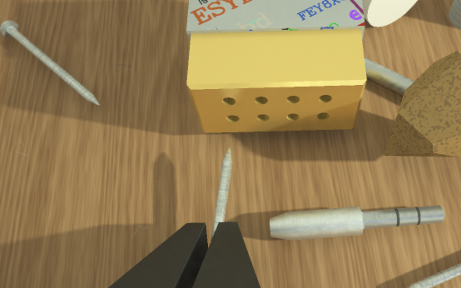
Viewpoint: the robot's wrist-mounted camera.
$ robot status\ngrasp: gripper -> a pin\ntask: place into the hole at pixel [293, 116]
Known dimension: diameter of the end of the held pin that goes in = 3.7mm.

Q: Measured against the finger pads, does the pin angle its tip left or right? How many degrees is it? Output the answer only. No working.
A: Right, 7 deg
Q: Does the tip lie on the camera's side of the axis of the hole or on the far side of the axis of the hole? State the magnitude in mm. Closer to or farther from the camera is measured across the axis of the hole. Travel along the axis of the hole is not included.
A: Far side, 5.2 mm
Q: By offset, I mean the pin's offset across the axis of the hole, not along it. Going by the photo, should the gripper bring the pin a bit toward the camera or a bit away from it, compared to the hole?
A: A bit toward the camera, 5.2 mm.
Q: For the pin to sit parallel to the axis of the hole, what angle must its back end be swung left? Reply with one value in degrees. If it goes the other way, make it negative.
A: -6
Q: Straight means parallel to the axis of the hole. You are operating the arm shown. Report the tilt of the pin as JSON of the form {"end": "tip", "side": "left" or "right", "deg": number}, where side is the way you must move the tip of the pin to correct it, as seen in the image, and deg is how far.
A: {"end": "tip", "side": "left", "deg": 6}
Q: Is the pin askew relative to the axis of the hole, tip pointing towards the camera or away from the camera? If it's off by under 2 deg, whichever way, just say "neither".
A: Towards
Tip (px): (229, 147)
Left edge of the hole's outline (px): (286, 116)
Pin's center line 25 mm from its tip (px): (219, 213)
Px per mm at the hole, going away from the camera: 1.5
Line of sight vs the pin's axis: 69 deg
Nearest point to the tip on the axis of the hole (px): (293, 141)
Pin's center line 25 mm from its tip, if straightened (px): (227, 211)
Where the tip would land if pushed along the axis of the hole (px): (230, 124)
